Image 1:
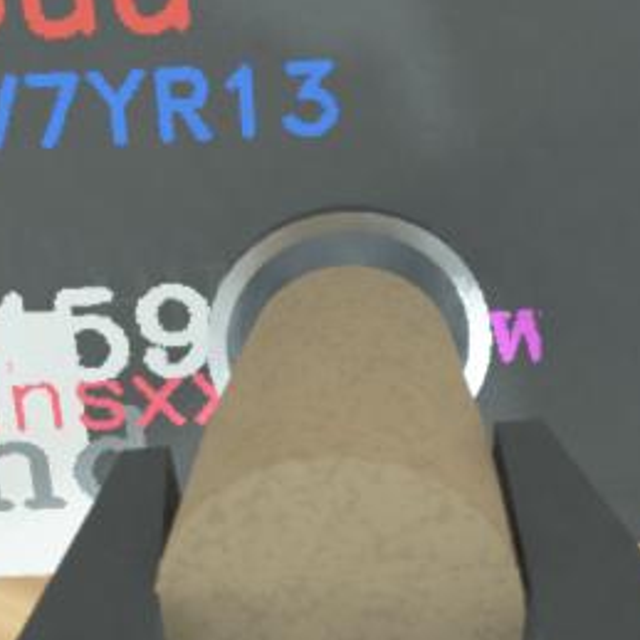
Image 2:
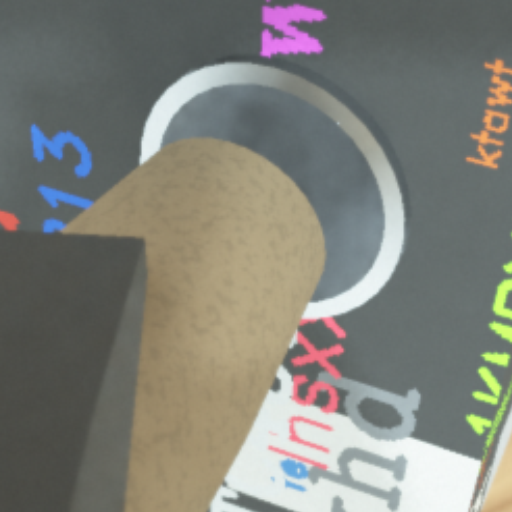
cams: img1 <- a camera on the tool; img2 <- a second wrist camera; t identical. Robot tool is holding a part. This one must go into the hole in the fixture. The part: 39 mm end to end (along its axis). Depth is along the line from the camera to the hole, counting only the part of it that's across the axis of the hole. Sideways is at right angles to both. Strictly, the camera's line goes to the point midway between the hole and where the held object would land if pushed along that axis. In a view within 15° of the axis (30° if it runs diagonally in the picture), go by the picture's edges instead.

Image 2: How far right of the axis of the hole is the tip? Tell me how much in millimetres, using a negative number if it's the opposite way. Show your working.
Tip at (230, 228), hole at (268, 200)
Gap along the axis ≈ 6.0 mm
Pushed straight in, it lands at (256, 197)
Its miss has a component of 11.3 px left
Scale that way ≈ 10.29 px/mm
Offset = 11.3 / 10.29 = 1.1 mm
So: -1.1
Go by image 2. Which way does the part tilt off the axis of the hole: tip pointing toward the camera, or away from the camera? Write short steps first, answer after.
If it were straight, the part would be seen about 42° from end-on
It's seen about 46° from end-on
Its tail end leans 46 - 42 = 4° away from the camera, so its tip points toward the camera
So: toward
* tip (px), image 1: (350, 361)
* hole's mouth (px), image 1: (348, 346)
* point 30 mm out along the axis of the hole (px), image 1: (367, 511)
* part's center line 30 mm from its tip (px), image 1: (342, 541)
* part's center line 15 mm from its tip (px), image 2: (154, 327)
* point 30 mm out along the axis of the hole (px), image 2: (114, 387)
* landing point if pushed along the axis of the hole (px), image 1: (347, 334)
